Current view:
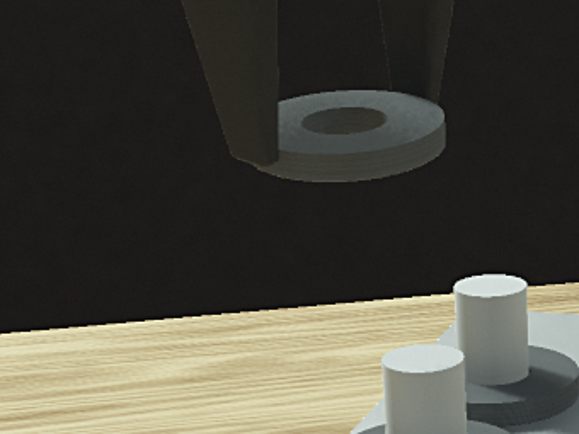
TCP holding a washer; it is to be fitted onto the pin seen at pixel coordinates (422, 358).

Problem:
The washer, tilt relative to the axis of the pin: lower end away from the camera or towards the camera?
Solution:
Away

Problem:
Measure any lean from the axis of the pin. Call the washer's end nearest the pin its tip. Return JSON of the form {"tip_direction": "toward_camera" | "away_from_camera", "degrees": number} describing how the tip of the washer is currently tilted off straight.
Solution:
{"tip_direction": "away_from_camera", "degrees": 7}

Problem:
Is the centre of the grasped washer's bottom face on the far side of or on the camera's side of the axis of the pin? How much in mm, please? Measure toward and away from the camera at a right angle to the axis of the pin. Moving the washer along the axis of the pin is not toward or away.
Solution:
14.0 mm to the far side
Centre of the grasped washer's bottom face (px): (346, 147)
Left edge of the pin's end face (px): (381, 360)
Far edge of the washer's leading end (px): (346, 116)
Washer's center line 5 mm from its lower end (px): (344, 126)
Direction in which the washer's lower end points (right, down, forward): [0.04, 0.89, 0.45]
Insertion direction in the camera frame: [0.04, 0.94, 0.34]
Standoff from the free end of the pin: 45.5 mm
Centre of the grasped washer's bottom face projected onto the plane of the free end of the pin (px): (358, 341)
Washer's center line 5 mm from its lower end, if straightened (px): (344, 125)
